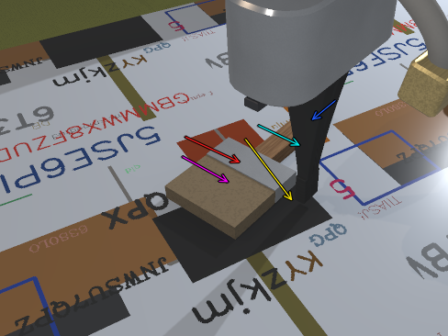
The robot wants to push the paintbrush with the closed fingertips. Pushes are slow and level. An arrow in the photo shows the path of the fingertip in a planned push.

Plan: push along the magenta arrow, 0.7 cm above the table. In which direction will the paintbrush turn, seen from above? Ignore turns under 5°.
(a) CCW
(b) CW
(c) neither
a
